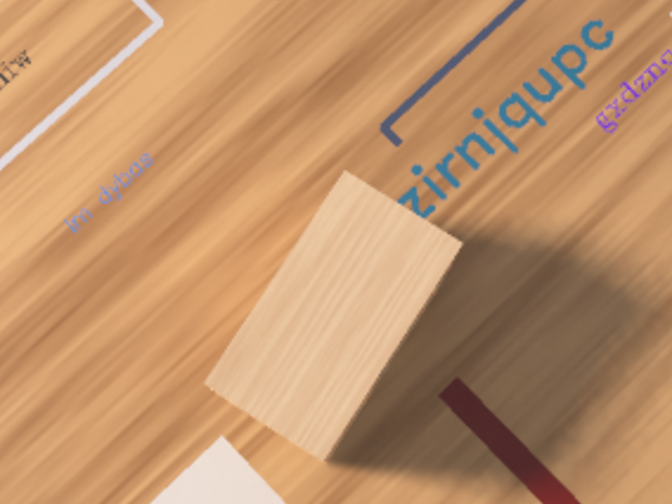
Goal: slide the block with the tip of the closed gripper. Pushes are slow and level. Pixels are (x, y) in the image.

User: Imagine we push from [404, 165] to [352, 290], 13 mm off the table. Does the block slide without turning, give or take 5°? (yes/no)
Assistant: yes

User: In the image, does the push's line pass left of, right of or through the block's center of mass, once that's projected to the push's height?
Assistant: Through it

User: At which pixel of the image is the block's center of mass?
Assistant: [334, 326]

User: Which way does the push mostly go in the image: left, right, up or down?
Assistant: down
